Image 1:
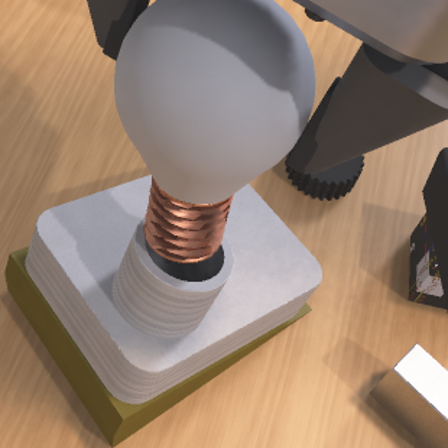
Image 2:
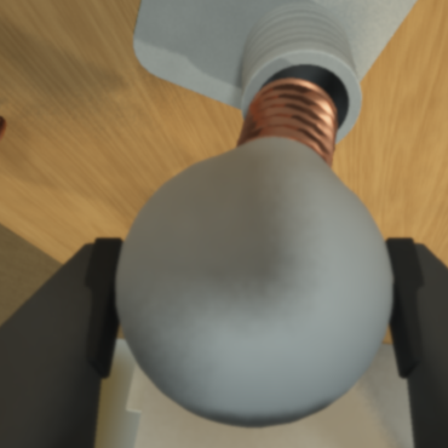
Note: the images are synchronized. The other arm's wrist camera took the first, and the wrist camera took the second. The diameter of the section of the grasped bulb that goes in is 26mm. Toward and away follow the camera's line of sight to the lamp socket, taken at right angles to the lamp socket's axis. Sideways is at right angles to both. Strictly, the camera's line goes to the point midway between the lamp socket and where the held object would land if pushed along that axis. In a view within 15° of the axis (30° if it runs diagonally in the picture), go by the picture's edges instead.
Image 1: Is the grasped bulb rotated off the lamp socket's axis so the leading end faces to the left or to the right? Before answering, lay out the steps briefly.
Leading end at [182, 236]
50 mm back along its center line: [209, 110]
If it were straight, that would be at [239, 125]
The difference has a component of 33.7 px to the left
At about 3.58 px/mm, that's 33.7 / 3.58 = 9.4 mm
Its tail end leans asin(9.4 / 50) = 11° that way, so its leading end points to the right
Answer: right
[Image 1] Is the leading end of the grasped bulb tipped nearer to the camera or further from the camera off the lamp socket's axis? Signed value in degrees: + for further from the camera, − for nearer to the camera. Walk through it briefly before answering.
If it were straight, the grasped bulb would be seen about 44° from end-on
It's seen about 46° from end-on
Its tail end leans 46 - 44 = 2° further from the camera, so its leading end points nearer to the camera
Answer: -2
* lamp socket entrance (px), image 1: [185, 247]
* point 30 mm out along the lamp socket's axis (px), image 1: [217, 186]
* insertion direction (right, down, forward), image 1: [-0.33, 0.65, 0.68]
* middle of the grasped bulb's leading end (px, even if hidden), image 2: [293, 118]
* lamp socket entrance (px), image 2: [301, 109]
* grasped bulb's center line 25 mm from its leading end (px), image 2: [279, 177]
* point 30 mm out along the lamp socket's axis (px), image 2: [308, 181]
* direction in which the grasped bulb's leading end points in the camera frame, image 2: [0.19, -0.79, 0.58]
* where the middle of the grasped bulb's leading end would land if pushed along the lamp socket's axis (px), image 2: [292, 110]
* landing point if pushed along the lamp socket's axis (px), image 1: [178, 243]
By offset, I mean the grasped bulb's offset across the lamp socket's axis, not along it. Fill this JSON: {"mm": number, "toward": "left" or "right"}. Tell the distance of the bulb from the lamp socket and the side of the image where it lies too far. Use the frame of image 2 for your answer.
{"mm": 2.5, "toward": "left"}
